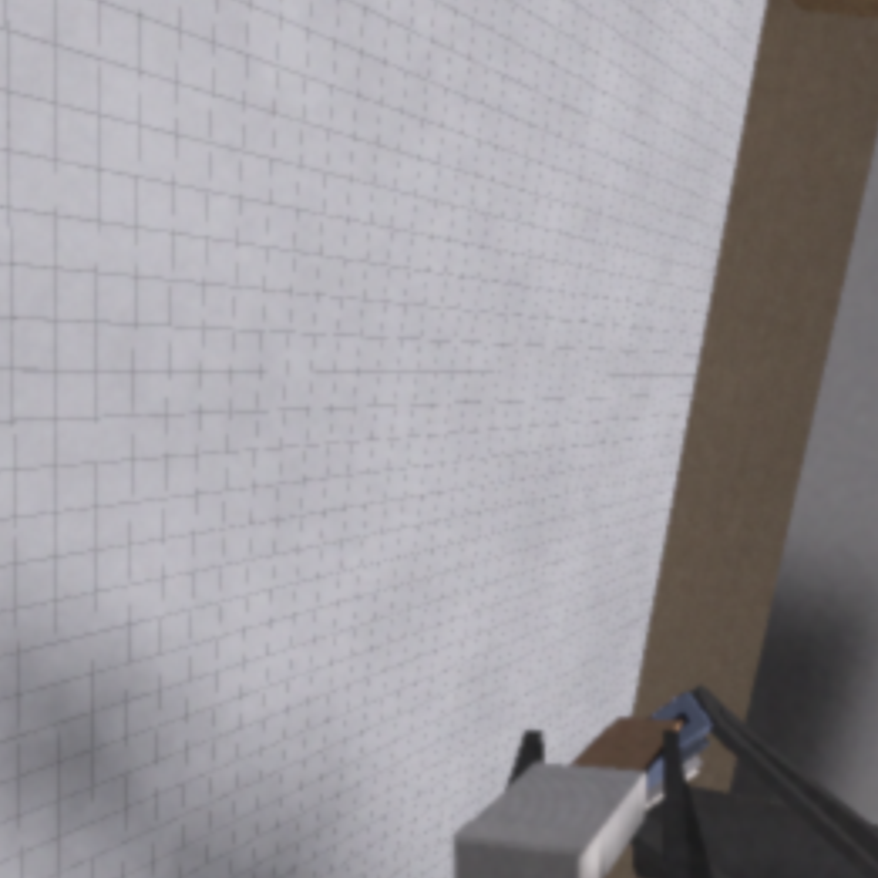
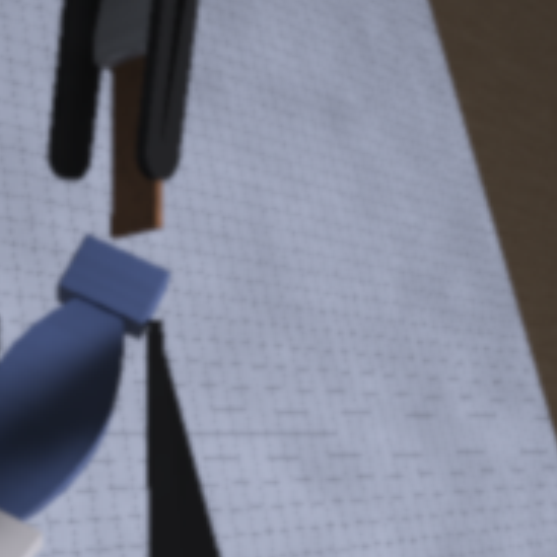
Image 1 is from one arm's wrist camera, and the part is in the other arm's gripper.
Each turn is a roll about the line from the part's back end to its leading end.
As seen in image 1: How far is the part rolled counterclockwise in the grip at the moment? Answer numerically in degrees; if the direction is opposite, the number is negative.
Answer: 3

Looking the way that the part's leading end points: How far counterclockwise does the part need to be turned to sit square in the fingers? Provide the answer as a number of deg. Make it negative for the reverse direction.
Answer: 3
